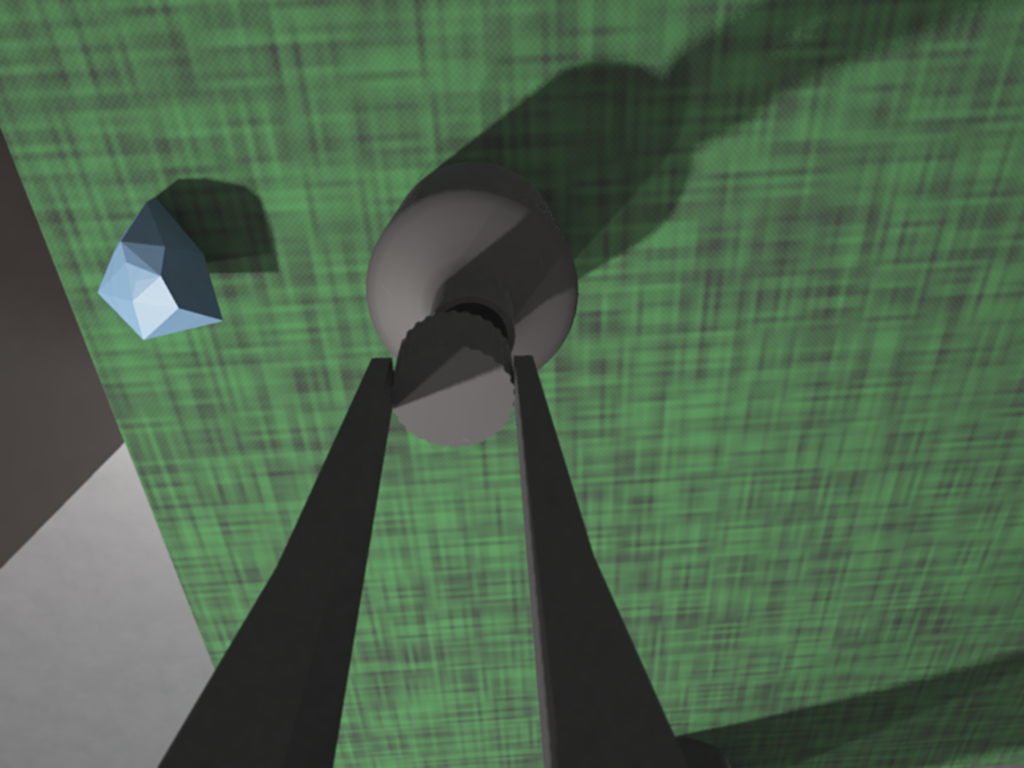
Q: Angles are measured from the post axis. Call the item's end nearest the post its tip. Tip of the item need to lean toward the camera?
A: No

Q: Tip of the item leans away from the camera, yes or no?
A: No

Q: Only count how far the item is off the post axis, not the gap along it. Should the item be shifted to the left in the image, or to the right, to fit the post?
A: It should be shifted to the right.

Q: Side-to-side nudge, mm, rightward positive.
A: 3.3 mm

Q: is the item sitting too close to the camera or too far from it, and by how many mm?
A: too far from the camera, 3.3 mm

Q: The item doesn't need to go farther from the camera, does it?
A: No, it doesn't.
